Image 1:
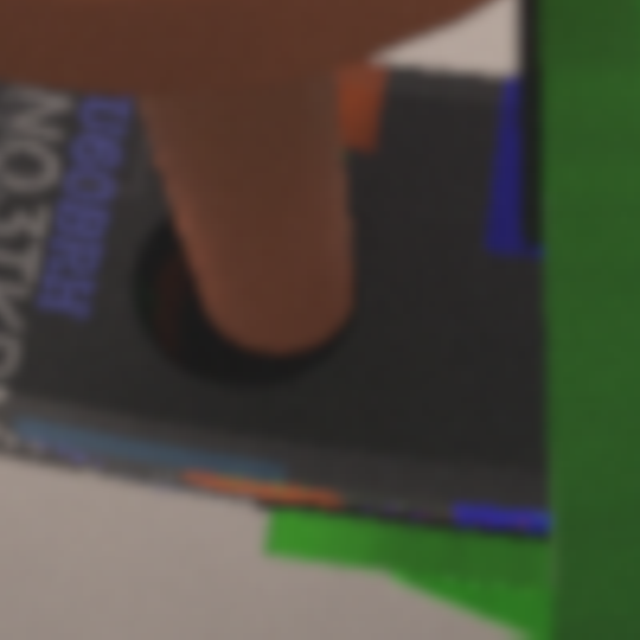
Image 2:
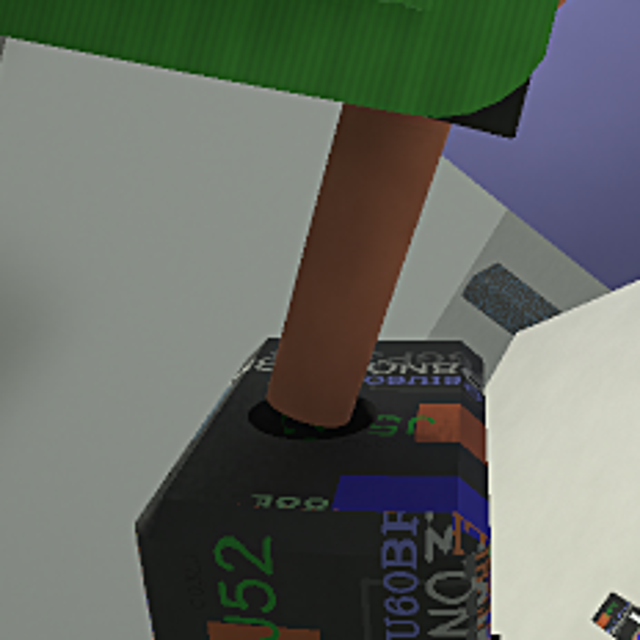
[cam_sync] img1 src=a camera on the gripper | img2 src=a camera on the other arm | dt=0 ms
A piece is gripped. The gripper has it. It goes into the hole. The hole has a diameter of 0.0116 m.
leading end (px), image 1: [278, 292]
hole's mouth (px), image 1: [243, 289]
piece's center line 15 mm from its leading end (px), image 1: [252, 163]
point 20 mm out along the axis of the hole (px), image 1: [203, 230]
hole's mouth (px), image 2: [313, 413]
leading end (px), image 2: [308, 406]
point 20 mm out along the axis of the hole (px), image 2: [303, 192]
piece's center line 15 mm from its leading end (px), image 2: [356, 245]
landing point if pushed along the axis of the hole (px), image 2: [309, 422]
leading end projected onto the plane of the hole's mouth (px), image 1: [281, 295]

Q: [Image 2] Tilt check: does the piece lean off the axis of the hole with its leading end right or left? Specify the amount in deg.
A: 17.9 degrees left

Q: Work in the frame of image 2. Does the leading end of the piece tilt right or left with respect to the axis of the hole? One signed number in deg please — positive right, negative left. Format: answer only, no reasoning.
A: -17.9

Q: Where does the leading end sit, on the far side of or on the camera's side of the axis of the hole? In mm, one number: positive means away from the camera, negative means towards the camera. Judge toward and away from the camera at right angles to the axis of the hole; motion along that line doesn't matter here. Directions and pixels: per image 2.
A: -1.9

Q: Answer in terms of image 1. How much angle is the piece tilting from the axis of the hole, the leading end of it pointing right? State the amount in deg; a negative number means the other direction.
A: 1.4

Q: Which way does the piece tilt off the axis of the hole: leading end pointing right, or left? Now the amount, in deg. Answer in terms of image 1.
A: 1.4 degrees right
